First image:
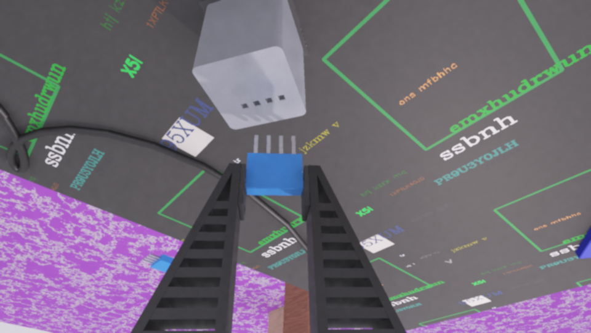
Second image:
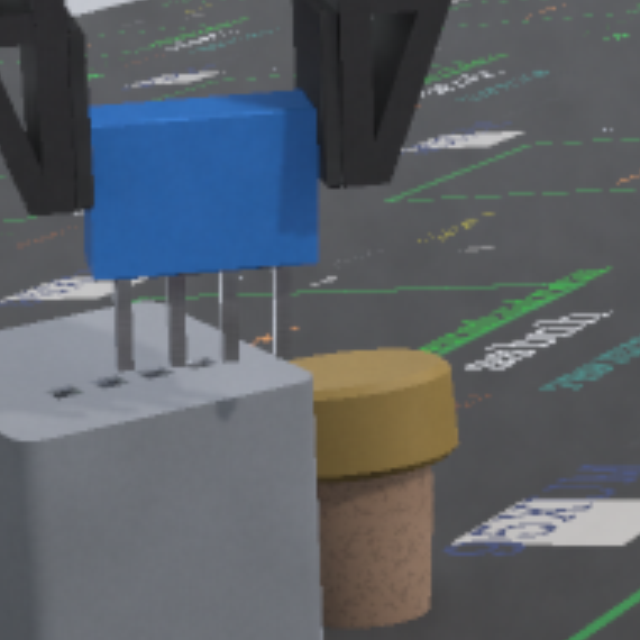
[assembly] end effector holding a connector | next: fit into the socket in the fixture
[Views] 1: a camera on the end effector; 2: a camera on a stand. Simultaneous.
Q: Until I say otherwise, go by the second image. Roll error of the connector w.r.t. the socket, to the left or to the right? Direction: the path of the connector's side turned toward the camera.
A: Left
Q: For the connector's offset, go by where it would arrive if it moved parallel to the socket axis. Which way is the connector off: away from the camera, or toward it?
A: toward
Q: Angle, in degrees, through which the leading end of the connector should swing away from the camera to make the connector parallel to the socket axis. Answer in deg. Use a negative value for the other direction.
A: -3.8
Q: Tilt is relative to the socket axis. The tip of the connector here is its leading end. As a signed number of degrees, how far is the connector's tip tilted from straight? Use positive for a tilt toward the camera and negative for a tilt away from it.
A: -3.8°
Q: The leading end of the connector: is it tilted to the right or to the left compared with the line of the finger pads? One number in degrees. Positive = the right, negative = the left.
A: -0.6
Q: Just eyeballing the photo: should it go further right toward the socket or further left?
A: It should go further left.
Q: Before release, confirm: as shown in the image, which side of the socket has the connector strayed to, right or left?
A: Right
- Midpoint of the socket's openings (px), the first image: (262, 102)
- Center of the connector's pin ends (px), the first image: (274, 136)
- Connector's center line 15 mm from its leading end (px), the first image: (274, 167)
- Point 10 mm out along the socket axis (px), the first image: (261, 121)
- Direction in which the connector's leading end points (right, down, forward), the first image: [-0.02, -0.87, 0.50]
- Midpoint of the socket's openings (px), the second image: (132, 377)
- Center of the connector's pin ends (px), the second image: (204, 361)
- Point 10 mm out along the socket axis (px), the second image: (126, 281)
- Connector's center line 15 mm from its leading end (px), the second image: (200, 213)
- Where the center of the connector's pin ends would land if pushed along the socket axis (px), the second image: (206, 415)
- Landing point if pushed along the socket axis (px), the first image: (275, 126)
